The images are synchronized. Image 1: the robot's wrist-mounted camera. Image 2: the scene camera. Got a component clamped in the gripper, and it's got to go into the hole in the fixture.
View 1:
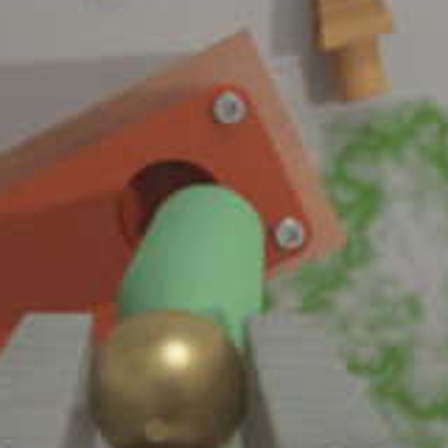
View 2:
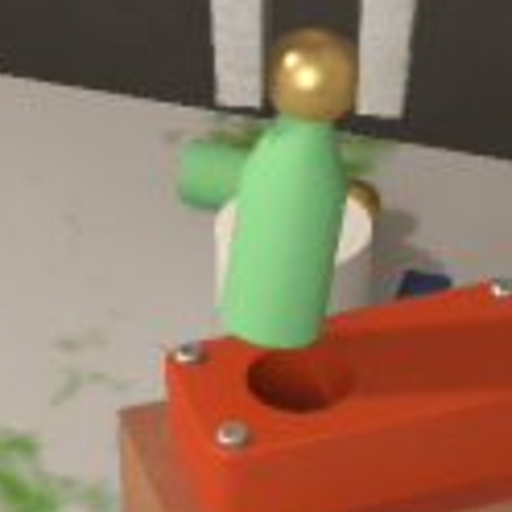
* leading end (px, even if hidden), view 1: (206, 240)
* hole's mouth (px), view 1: (172, 214)
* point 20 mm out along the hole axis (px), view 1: (174, 230)
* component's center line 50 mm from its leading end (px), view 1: (177, 351)
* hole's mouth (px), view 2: (299, 378)
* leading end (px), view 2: (270, 321)
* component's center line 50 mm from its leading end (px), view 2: (305, 118)
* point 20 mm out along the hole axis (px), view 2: (298, 305)
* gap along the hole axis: 12.5 mm
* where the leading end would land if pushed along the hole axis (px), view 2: (271, 366)
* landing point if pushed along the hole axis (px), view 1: (203, 229)
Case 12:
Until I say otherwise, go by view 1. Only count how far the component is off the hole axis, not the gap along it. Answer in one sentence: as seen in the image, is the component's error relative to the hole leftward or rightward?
Its error is rightward.
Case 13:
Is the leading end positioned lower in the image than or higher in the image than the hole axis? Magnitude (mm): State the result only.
lower, 3.4 mm
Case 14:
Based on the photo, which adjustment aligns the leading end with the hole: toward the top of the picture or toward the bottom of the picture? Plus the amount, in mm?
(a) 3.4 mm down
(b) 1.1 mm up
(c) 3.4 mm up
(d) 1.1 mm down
c
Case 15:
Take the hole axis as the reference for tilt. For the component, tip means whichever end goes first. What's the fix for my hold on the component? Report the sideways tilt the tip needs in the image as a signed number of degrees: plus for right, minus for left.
-8°
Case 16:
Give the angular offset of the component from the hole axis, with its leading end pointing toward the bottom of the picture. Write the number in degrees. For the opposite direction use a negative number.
-8
